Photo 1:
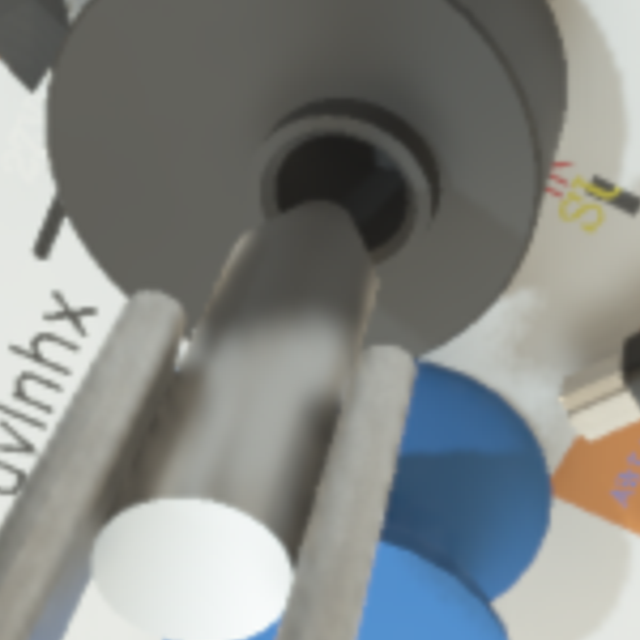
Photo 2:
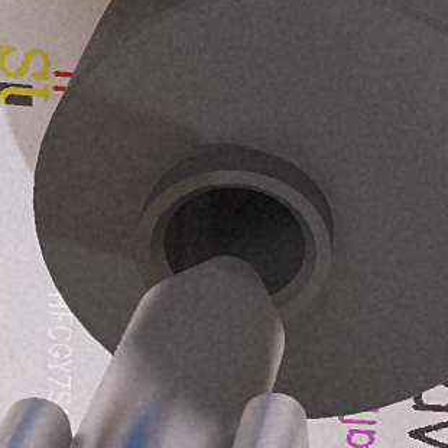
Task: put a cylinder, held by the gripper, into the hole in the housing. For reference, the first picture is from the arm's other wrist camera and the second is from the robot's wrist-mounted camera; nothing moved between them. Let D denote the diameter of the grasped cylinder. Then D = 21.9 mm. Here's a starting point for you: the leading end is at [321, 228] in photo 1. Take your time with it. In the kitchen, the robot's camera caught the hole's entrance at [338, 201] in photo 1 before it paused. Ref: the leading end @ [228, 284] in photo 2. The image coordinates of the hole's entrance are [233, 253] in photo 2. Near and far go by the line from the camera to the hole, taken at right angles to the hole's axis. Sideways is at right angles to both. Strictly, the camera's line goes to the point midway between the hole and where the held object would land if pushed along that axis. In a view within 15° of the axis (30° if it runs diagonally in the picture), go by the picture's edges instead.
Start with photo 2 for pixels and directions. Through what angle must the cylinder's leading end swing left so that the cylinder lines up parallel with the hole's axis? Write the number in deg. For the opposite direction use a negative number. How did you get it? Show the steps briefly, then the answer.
Leading end at [228, 284]
30 mm back along its center line: [179, 412]
If it were straight, that would be at [201, 419]
The difference has a component of 22.9 px left
At about 7.75 px/mm, that's 22.9 / 7.75 = 3.0 mm
Its back end leans asin(3.0 / 30) = 6° that way, so its leading end points right
Answer: 6

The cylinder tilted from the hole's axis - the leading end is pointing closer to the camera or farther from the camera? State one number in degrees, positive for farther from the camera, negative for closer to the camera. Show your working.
If it were straight, the cylinder would be seen about 36° from end-on
It's seen about 36° from end-on
Its back end leans 36 - 36 = 0°
Answer: 0
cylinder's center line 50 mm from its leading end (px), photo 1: [231, 468]
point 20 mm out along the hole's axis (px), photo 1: [299, 269]
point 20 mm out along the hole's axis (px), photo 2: [217, 332]
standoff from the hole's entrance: 8.4 mm
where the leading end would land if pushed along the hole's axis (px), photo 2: [234, 252]
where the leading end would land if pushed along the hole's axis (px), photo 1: [337, 201]
